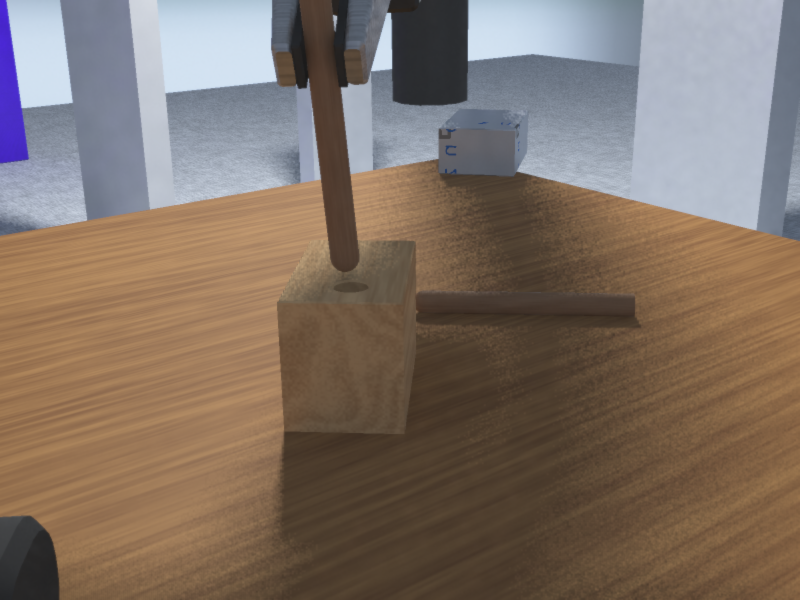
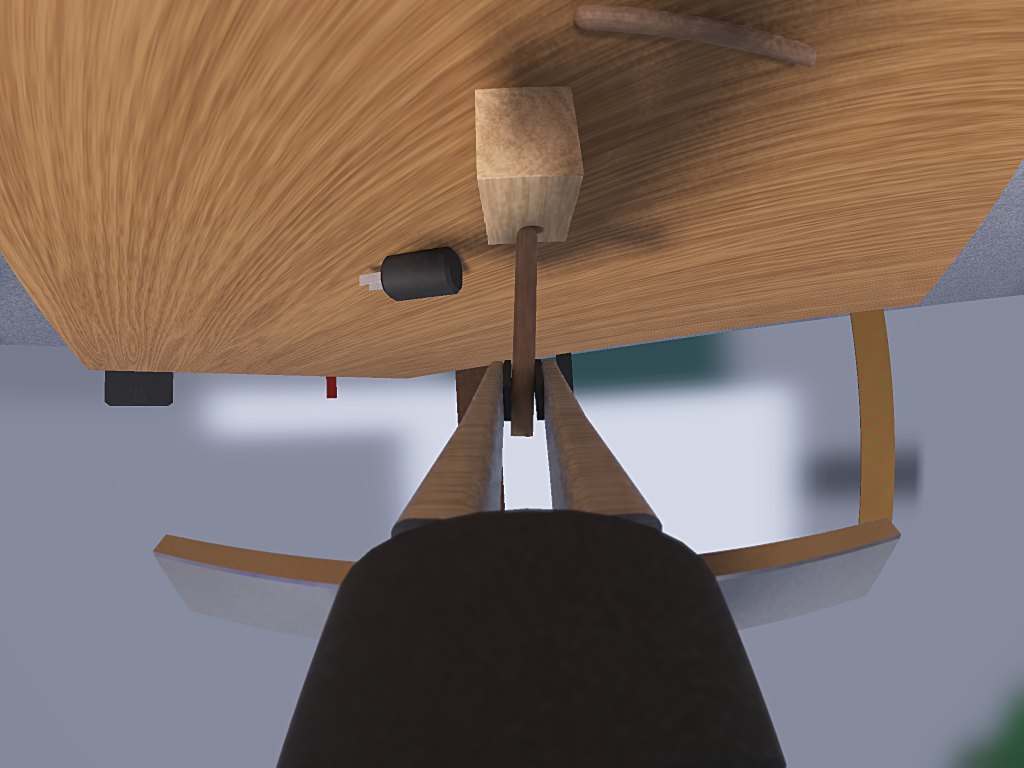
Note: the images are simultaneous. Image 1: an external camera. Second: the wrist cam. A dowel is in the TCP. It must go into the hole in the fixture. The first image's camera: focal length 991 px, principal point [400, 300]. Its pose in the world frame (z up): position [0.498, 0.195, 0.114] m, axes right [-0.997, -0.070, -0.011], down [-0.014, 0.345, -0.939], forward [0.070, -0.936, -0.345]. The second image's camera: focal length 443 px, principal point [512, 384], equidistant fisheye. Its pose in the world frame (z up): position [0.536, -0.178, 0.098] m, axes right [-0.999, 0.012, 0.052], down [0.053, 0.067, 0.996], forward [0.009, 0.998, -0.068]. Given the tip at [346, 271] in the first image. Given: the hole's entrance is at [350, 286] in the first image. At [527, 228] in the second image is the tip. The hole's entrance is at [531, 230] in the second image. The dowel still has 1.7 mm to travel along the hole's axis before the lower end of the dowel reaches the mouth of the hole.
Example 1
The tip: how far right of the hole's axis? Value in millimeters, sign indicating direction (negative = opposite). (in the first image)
-1.0

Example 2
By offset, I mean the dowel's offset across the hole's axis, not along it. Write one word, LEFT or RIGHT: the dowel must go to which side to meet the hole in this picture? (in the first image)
RIGHT

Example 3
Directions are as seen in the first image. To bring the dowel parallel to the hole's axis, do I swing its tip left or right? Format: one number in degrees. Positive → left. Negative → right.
5

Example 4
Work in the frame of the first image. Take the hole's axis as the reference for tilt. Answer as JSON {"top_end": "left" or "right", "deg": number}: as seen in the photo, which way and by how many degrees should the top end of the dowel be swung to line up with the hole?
{"top_end": "right", "deg": 5}

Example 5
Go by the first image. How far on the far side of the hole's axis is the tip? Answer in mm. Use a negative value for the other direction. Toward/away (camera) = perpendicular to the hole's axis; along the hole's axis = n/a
6.6

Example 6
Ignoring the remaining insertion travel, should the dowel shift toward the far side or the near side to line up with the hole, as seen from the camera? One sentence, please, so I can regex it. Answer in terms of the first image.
It should shift toward the near side.

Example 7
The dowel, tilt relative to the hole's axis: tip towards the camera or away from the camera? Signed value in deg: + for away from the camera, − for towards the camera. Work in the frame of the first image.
-1
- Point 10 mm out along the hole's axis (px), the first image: [349, 246]
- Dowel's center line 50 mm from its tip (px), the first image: [323, 66]
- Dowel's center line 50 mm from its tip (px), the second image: [523, 373]
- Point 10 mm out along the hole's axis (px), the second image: [533, 256]
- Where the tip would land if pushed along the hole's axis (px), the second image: [526, 223]
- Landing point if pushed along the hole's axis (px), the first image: [346, 277]

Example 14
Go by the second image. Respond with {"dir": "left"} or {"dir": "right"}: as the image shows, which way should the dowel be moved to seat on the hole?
{"dir": "right"}
